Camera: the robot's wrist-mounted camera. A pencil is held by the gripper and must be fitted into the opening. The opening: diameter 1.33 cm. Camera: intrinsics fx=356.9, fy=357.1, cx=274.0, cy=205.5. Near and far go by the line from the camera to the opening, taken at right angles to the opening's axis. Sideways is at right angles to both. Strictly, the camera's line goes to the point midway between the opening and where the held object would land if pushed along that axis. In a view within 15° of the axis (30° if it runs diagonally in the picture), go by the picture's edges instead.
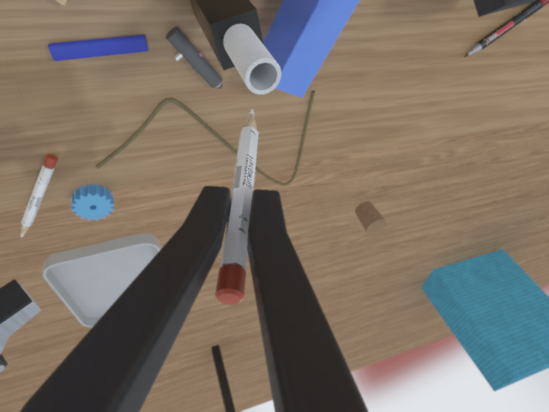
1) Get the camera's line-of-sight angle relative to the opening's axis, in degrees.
32°
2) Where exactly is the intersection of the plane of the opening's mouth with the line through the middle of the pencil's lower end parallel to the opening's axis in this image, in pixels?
(250,106)
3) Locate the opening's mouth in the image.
(263,77)
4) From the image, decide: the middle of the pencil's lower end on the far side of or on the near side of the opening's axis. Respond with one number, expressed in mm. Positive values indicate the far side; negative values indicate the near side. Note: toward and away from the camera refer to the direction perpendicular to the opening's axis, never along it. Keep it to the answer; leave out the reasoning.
9.5
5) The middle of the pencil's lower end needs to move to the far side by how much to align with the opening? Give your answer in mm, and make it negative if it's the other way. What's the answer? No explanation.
-9.5
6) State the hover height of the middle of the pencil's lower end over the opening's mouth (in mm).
2.7 mm
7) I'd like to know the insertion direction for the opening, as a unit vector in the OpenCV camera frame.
[-0.33, -0.70, 0.64]
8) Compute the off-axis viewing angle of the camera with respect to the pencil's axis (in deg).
32°
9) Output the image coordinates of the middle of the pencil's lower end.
(252,109)
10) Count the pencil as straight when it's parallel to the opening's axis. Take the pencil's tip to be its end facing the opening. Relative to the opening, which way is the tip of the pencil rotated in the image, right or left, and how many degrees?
Right, 18 degrees
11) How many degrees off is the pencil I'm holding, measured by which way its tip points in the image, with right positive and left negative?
18°
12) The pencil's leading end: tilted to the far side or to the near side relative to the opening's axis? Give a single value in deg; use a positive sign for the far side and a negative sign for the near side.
10
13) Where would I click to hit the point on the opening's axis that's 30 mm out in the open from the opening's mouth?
(286,112)
